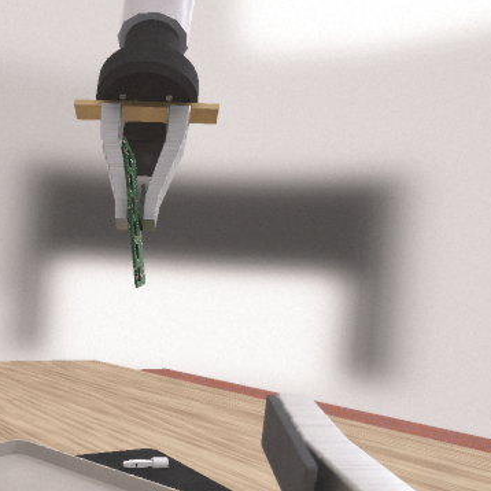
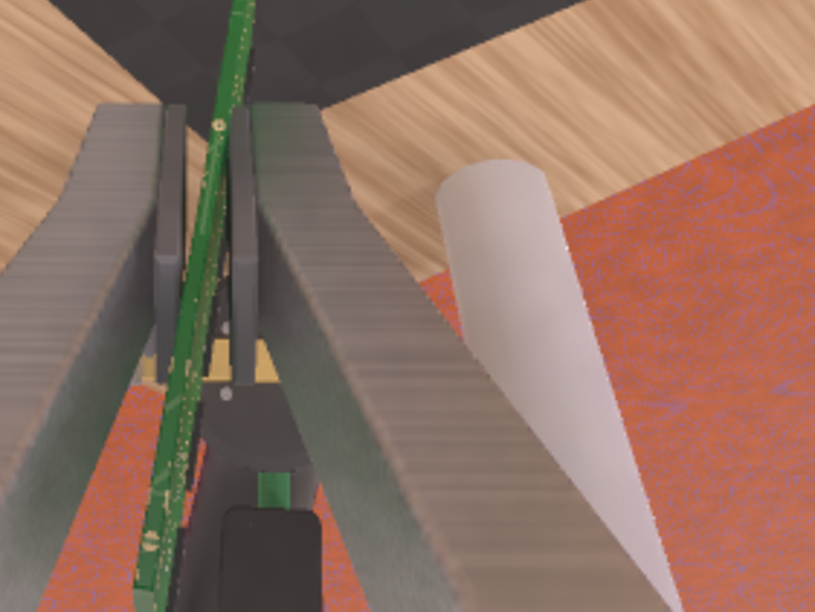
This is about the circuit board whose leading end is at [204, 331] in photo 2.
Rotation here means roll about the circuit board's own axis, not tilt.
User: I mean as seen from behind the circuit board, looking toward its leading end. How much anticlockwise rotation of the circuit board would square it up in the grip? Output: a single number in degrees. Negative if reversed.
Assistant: 8

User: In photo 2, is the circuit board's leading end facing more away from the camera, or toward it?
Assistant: away

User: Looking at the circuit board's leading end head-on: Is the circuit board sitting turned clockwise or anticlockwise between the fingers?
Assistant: anticlockwise
